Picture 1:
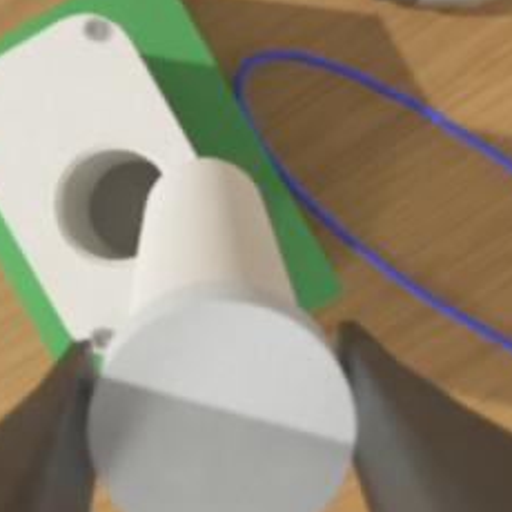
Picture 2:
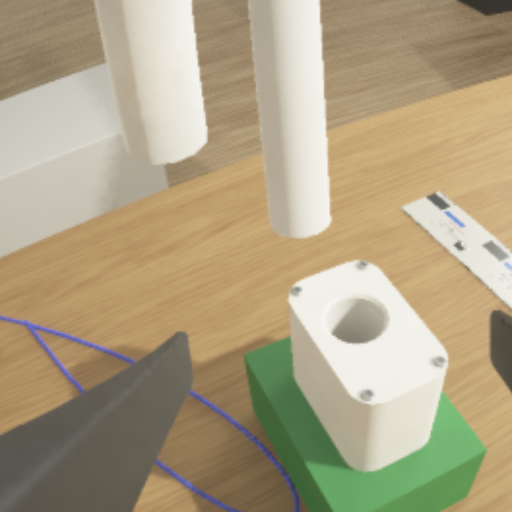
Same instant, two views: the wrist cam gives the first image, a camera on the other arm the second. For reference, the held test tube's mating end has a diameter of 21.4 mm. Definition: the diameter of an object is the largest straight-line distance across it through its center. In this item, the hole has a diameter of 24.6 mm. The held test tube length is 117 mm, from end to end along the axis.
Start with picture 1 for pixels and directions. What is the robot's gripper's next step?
Tilt the held test tube's tail end 3° to the left and 11° toward the top of the picture, pivoting on its tip. Move the held test tube 20.9 mm to the left and 3.1 mm toward the top of the picture. Then push it straight in.
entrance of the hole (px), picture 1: (116, 204)
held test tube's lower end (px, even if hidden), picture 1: (205, 216)
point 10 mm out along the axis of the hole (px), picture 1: (111, 203)
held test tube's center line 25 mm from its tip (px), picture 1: (207, 243)
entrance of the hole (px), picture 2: (355, 317)
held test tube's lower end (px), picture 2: (300, 224)
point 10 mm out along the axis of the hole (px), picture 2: (356, 301)
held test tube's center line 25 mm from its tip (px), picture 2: (295, 160)
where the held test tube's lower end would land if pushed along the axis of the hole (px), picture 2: (304, 311)
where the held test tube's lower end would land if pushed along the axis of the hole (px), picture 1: (212, 218)
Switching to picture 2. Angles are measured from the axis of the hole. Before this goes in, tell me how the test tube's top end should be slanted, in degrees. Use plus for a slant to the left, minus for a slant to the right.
-2°
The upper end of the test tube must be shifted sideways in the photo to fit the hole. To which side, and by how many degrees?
Right, 2°
